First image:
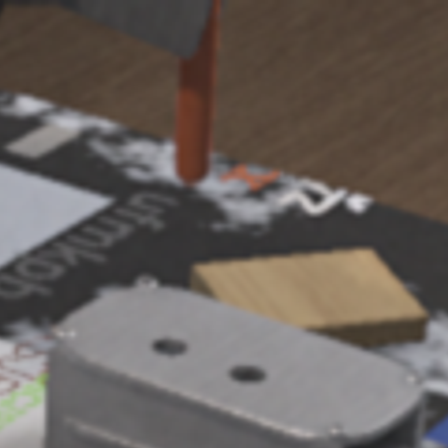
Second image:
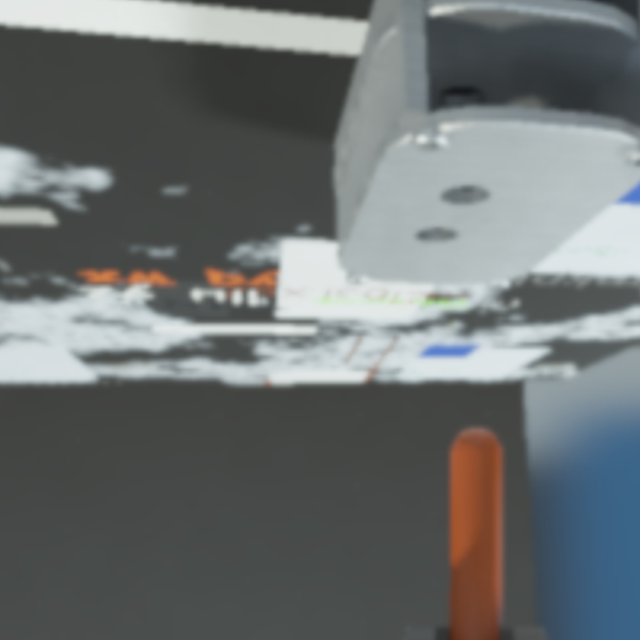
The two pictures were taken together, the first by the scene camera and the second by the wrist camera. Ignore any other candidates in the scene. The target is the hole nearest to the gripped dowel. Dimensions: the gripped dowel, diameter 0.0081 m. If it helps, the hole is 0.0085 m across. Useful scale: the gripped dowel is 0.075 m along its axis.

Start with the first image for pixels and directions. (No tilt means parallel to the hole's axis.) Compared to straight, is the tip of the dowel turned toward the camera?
No
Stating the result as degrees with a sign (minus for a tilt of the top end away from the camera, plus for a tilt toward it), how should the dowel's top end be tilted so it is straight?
-3°
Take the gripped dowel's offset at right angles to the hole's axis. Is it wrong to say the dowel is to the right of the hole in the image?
No
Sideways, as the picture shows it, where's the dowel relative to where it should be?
Too far right
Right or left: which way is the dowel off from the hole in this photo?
It's off to the right.
